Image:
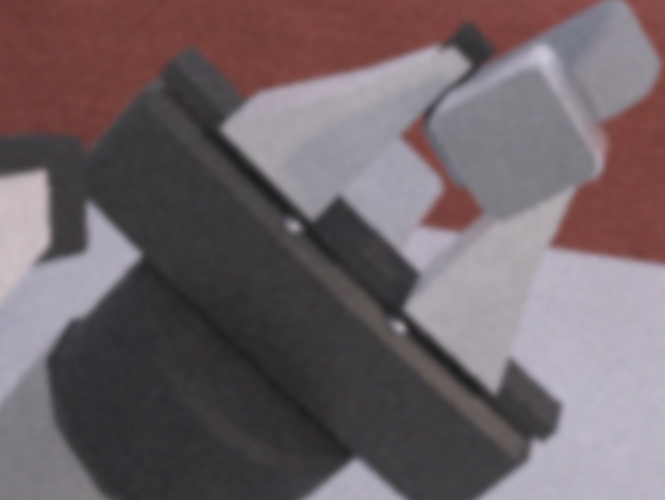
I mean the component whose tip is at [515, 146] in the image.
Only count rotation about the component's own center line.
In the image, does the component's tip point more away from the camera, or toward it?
toward
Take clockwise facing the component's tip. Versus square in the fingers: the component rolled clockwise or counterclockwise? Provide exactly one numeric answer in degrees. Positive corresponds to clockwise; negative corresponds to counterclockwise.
14
